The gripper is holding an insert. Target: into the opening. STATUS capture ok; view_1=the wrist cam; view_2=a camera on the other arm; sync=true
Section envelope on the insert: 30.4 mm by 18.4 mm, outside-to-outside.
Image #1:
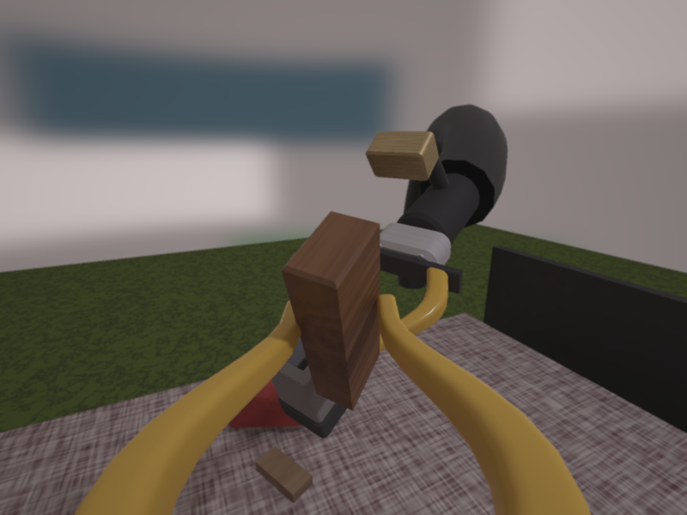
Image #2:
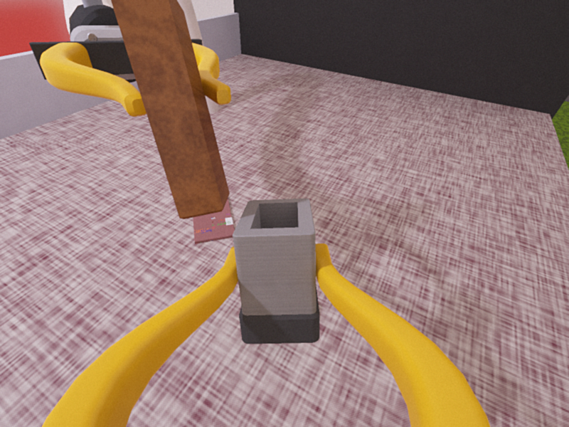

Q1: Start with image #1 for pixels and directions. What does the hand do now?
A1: Tilt the insert's tail end 3° to the left and 8° away from the viewer, pivoting on its leading end. Turn it 7° clockwise, as seen from its tail end. Shift the insert 15.0 mm to the left and 29.4 mm away from the viewer. Then push it straight in.
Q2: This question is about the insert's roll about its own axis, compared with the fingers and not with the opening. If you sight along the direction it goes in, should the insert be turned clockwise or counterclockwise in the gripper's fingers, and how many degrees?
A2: Counterclockwise, 27 degrees
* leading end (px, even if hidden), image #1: x=349, y=374
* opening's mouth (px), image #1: x=308, y=341
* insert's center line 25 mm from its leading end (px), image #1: x=345, y=346
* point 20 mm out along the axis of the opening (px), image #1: x=299, y=316
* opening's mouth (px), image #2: x=276, y=214
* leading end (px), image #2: x=208, y=206
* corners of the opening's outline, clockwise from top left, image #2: x=258, y=203, x=297, y=202, x=298, y=227, x=250, y=229
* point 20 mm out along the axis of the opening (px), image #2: x=273, y=169
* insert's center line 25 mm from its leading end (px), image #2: x=193, y=153
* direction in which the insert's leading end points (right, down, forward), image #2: [0.18, 0.94, 0.30]
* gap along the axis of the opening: 2.1 mm
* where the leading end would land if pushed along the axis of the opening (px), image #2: x=208, y=211
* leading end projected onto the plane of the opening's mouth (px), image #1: x=350, y=377
